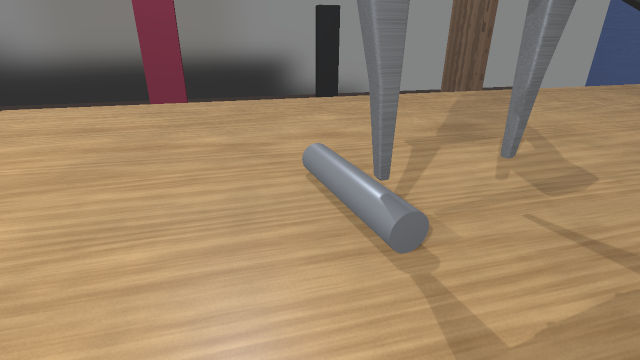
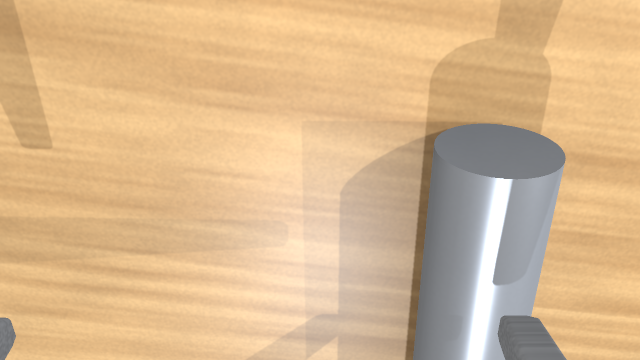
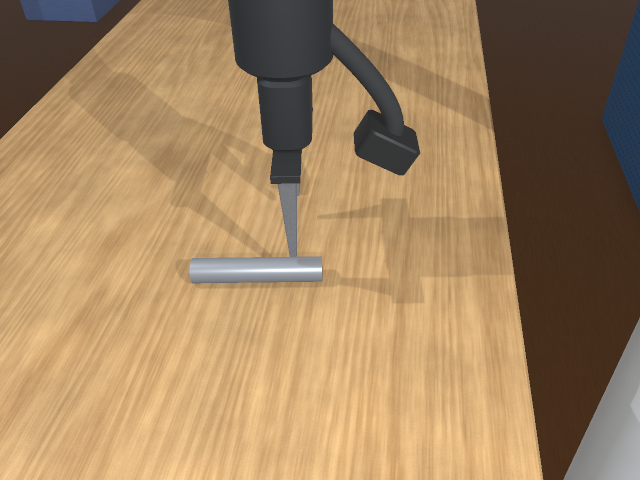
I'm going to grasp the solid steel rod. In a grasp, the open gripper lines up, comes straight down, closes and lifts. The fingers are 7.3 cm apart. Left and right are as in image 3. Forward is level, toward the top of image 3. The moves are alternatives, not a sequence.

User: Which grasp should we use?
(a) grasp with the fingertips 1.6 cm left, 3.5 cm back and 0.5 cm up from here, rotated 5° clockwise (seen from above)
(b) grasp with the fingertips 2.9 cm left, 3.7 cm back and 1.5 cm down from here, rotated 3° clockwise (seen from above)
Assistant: (b)
